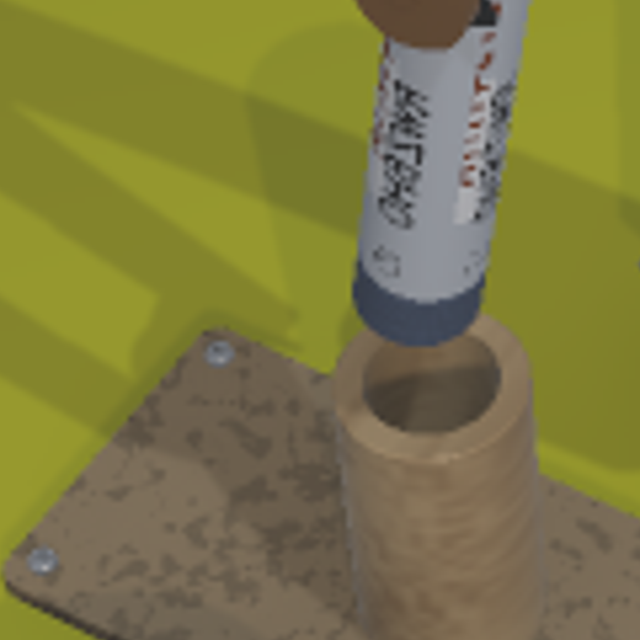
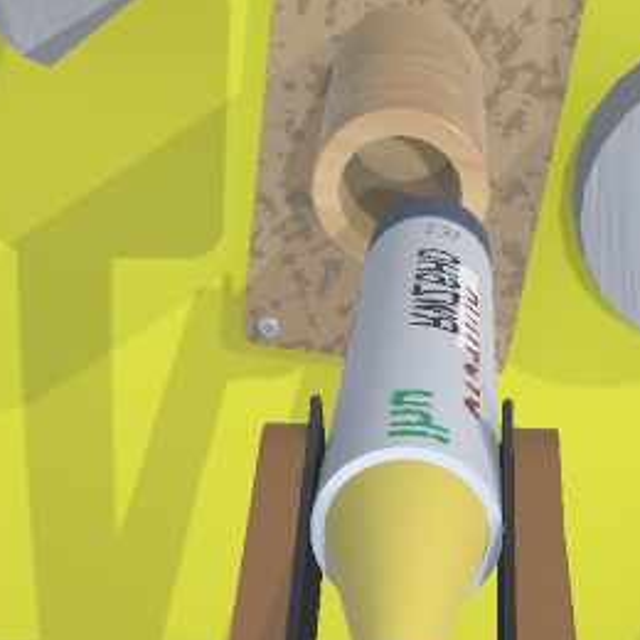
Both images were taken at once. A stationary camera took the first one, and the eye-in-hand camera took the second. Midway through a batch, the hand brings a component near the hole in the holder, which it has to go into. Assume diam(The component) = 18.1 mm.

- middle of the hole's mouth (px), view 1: (431, 380)
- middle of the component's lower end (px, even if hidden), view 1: (416, 298)
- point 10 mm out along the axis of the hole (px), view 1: (427, 336)
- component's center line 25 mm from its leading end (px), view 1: (432, 187)
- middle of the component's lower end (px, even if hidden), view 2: (429, 253)
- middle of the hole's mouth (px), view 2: (400, 194)
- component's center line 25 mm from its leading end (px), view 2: (425, 311)
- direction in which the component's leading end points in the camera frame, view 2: [0.00, -0.43, 0.90]
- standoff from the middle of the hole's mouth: 24.7 mm
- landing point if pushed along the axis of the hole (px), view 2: (431, 185)
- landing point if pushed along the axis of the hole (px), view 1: (427, 409)

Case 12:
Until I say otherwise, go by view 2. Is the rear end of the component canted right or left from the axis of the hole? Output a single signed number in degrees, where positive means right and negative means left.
-1

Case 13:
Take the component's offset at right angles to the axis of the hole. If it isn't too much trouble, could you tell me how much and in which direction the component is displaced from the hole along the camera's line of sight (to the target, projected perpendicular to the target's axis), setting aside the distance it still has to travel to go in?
1.9 mm toward the camera

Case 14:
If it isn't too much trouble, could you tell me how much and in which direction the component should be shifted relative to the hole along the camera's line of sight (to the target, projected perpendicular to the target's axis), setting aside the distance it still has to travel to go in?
1.9 mm away from the camera

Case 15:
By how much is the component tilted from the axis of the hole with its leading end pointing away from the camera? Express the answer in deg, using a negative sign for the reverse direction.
+9

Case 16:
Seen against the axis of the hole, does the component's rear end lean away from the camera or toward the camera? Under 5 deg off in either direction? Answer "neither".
toward

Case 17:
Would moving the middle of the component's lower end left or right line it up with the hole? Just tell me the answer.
left

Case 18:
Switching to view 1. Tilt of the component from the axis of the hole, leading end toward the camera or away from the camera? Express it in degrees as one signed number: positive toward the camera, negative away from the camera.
-4

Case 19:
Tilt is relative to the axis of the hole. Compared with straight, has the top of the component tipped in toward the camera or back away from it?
It has tipped 4 degrees in toward the camera.
